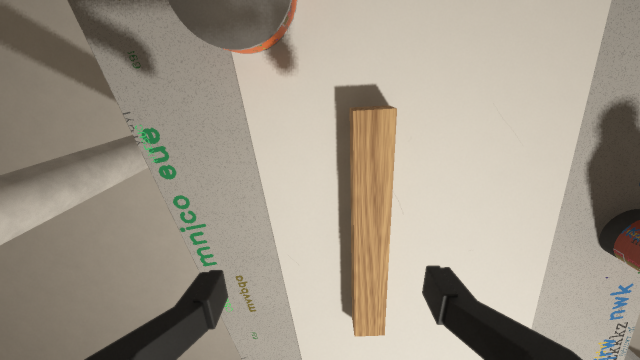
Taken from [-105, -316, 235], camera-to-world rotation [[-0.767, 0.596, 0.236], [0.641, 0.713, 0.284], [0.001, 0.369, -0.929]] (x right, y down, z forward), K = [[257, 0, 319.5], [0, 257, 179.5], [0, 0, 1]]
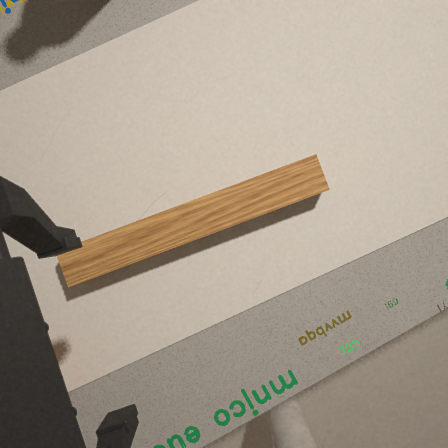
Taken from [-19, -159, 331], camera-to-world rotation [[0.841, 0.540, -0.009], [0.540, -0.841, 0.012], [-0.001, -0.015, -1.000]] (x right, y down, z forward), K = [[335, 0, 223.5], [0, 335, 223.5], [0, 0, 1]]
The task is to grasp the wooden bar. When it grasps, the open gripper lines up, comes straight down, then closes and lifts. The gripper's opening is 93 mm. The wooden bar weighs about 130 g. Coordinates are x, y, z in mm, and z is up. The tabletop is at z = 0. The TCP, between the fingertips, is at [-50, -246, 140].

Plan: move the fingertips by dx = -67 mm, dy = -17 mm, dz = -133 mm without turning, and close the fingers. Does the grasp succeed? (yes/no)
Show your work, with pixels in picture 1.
Open fingertips: [315, 119] and [422, 116]
Their height above the table: 7 mm
Way in: clear.
The fingers overlap it by 18 mm from their tips.
Width at the pads: 34 mm
Once gripped, the pads press on it head-on.
Weight: about 130 g
Center of mass: [369, 236], 118 mm horizontally from the middle of where it's gripped
The pads can hold that.
Answer: yes
